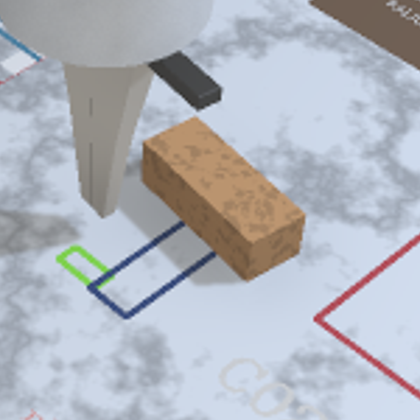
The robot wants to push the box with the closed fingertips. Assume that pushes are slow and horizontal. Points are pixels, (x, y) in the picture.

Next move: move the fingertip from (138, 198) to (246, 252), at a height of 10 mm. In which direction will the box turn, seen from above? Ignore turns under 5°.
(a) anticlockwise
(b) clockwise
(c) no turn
a
